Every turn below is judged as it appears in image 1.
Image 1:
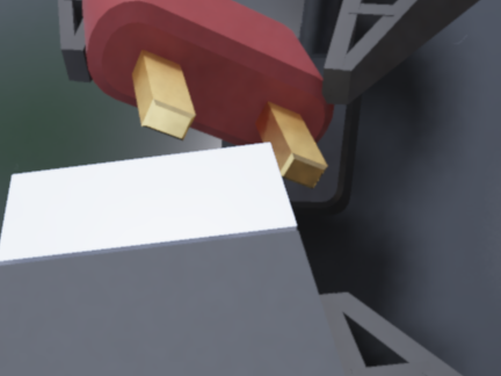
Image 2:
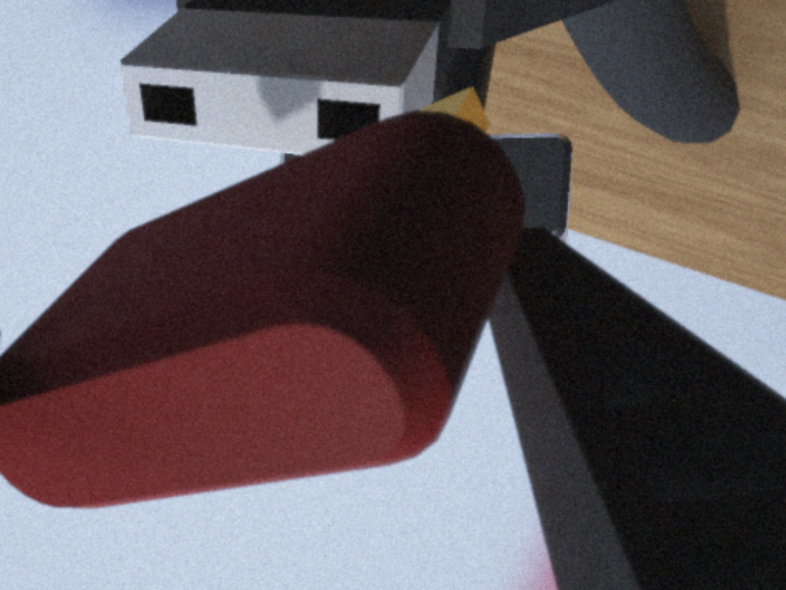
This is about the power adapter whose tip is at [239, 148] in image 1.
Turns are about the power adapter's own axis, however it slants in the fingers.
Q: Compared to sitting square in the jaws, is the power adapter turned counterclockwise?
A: No
